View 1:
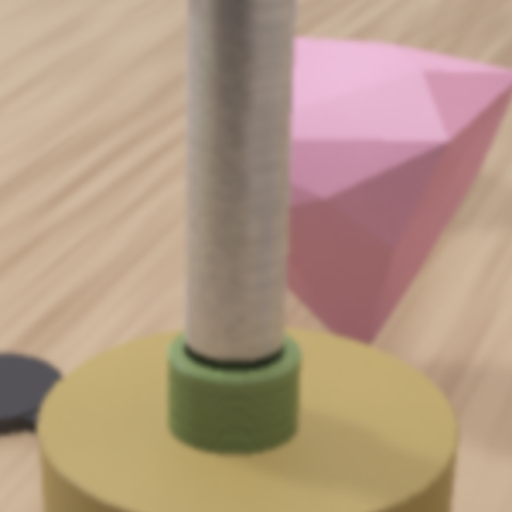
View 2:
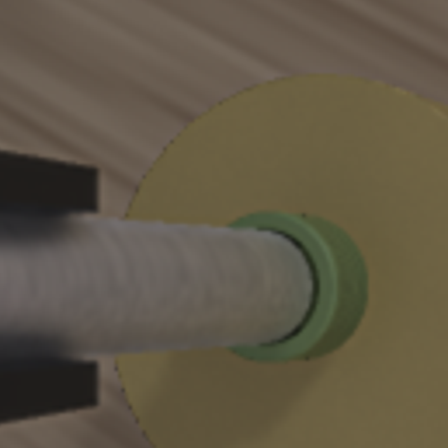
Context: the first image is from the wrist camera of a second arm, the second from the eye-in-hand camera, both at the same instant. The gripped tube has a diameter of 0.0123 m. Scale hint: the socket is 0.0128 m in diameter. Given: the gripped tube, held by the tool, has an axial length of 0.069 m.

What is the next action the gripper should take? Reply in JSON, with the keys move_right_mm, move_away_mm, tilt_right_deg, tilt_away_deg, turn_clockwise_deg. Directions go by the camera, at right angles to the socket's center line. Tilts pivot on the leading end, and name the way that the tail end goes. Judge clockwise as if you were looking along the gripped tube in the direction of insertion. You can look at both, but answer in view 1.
{"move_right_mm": 0.0, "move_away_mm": 0.0, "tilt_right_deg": 0, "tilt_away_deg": 0, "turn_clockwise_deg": 0}
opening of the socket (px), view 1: (234, 348)
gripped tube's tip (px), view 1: (234, 337)
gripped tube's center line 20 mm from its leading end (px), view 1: (237, 186)
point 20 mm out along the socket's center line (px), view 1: (237, 198)
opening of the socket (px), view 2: (265, 287)
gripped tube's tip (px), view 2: (259, 287)
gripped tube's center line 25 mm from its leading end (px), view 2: (157, 287)
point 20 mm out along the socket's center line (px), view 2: (187, 287)
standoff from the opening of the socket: 1.6 mm
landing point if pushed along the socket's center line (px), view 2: (265, 287)
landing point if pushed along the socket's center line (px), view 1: (234, 348)
